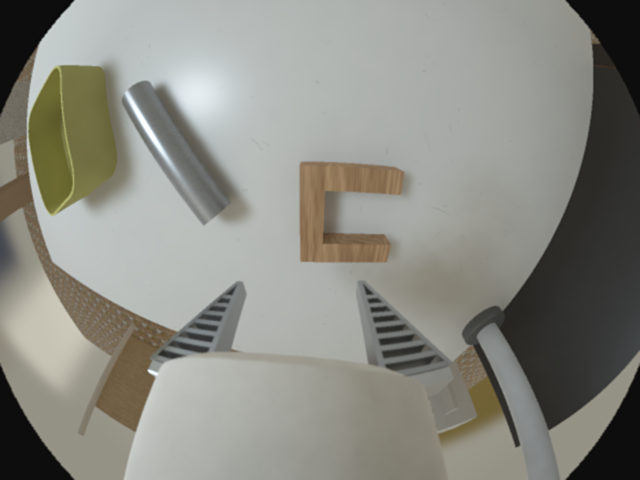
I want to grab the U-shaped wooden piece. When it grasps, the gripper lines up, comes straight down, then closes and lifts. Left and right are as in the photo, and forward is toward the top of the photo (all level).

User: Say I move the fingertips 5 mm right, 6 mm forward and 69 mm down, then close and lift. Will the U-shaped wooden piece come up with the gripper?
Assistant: No

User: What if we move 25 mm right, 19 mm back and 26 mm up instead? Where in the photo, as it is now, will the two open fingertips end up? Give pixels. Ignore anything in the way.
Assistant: (289, 351) and (405, 344)

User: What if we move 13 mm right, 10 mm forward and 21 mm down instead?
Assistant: (272, 251) and (374, 249)

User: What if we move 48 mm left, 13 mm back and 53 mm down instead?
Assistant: (211, 253) and (280, 253)

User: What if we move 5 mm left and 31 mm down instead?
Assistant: (250, 255) and (341, 254)
